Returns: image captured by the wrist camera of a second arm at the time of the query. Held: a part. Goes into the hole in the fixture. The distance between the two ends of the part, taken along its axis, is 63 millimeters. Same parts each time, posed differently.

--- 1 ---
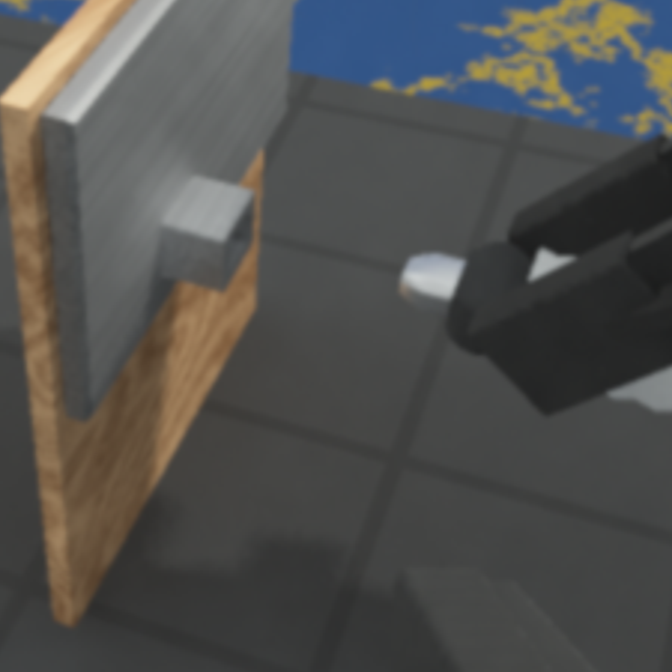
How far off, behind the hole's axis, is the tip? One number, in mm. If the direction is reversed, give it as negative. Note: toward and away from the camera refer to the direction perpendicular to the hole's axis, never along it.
2
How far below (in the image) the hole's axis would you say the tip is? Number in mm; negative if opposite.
-2
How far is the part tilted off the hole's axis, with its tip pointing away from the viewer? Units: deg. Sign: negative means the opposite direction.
0
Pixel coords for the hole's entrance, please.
(239, 241)
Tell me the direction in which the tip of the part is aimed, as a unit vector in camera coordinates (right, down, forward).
[-0.90, -0.28, 0.35]

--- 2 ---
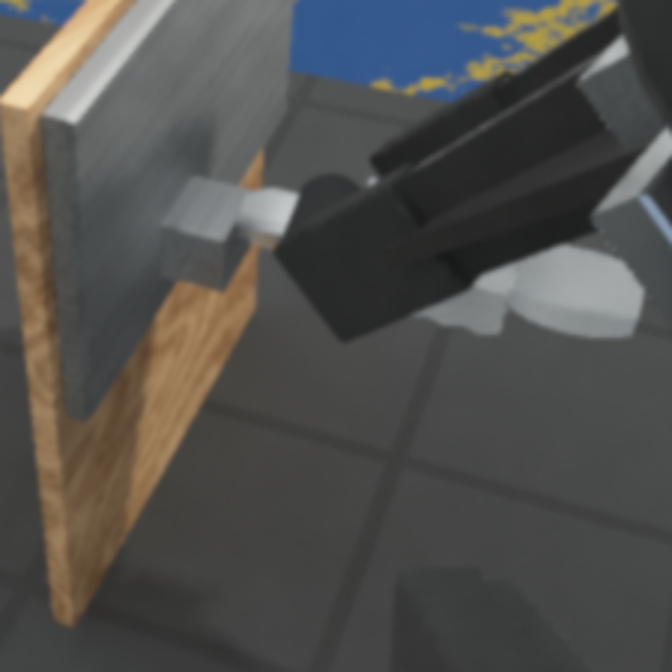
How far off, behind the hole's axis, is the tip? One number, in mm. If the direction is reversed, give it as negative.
-4
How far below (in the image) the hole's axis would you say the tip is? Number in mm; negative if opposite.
-5
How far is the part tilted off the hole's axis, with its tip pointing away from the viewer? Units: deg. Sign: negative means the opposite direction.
-2
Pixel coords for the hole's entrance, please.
(239, 241)
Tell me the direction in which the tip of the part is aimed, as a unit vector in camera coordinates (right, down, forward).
[-0.91, -0.26, 0.31]

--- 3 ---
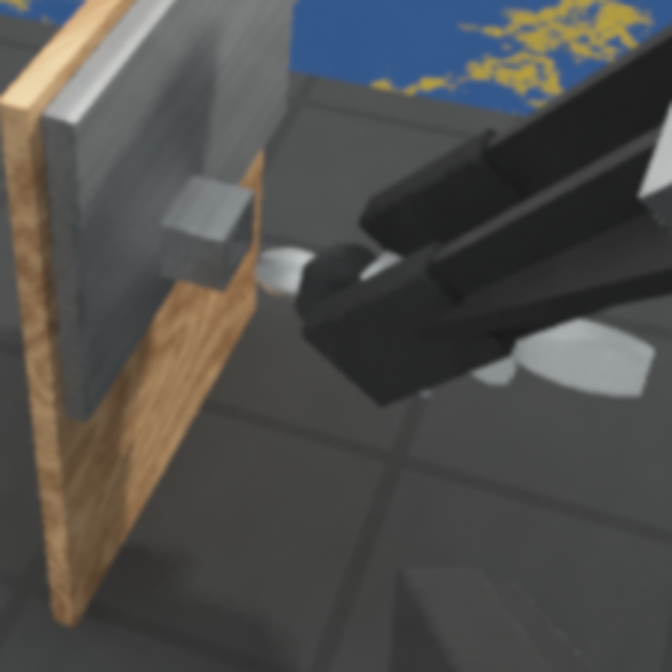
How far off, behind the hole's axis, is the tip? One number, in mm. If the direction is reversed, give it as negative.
3
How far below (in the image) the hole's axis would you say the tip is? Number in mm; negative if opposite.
3
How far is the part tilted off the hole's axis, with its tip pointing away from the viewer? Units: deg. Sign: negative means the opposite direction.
2
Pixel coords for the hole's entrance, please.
(239, 241)
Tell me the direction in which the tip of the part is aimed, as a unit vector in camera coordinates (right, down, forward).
[-0.88, -0.28, 0.38]

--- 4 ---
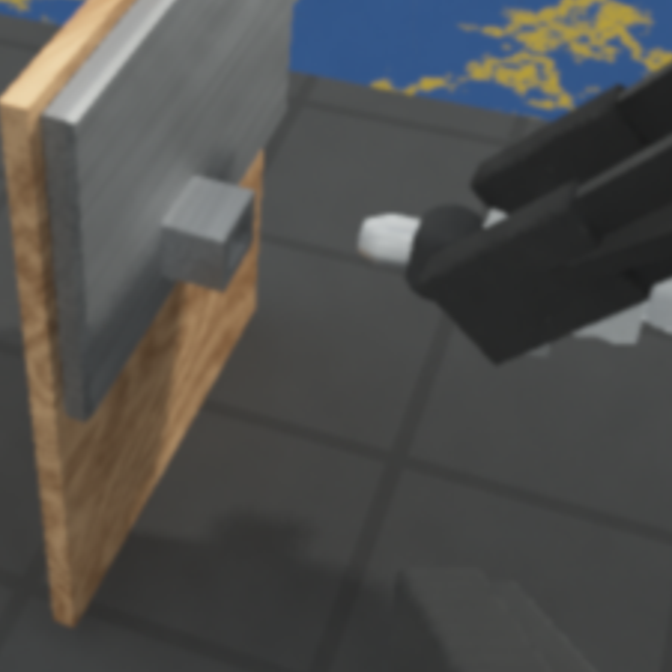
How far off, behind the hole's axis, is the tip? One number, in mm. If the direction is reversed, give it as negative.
2
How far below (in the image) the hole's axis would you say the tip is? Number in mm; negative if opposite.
-6
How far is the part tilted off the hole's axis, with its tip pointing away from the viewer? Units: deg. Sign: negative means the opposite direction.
-3
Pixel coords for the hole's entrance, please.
(239, 241)
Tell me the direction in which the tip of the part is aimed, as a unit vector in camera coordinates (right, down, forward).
[-0.92, -0.22, 0.31]

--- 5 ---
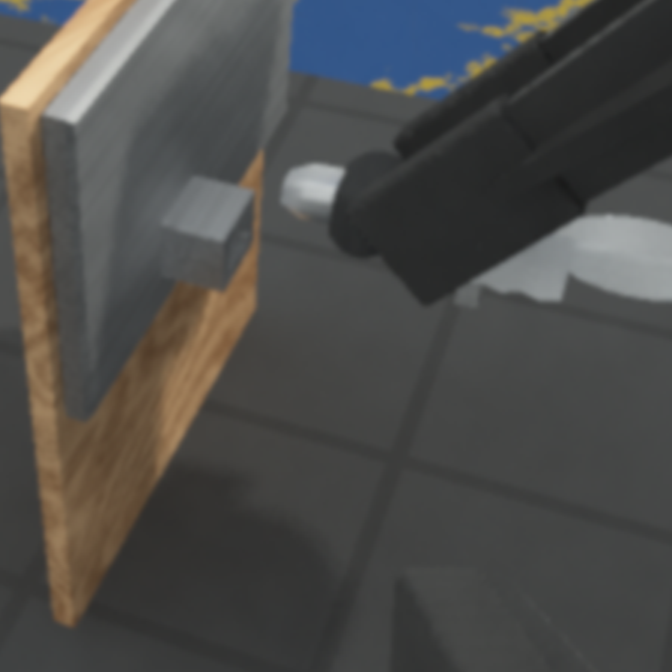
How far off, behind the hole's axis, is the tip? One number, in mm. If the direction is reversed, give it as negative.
-9
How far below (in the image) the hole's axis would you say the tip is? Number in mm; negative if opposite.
-11
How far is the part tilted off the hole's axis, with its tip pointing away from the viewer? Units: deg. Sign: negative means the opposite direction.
-3
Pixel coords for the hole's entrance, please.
(239, 241)
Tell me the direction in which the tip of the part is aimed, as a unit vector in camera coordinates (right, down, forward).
[-0.92, -0.23, 0.31]

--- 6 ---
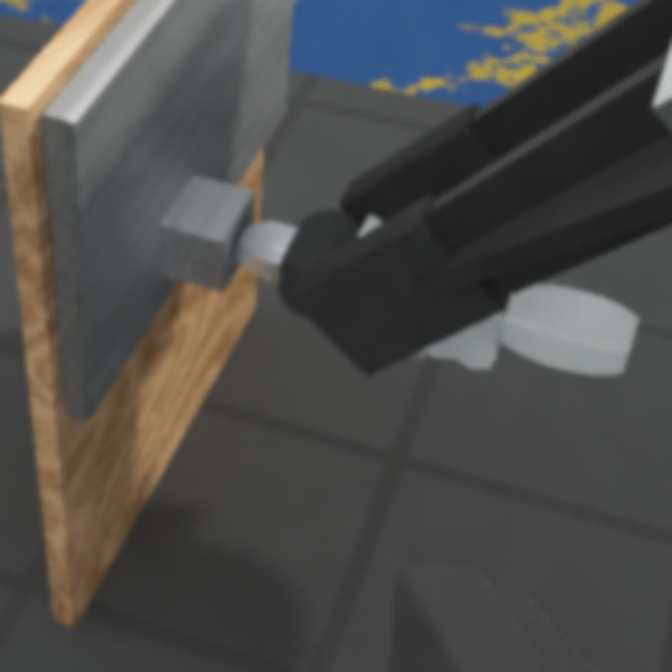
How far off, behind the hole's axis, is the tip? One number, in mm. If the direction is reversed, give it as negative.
0
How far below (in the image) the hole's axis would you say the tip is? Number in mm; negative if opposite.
0
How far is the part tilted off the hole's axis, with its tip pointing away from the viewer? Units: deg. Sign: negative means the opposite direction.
0
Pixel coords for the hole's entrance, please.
(239, 241)
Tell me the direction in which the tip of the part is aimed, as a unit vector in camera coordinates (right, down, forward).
[-0.90, -0.27, 0.35]
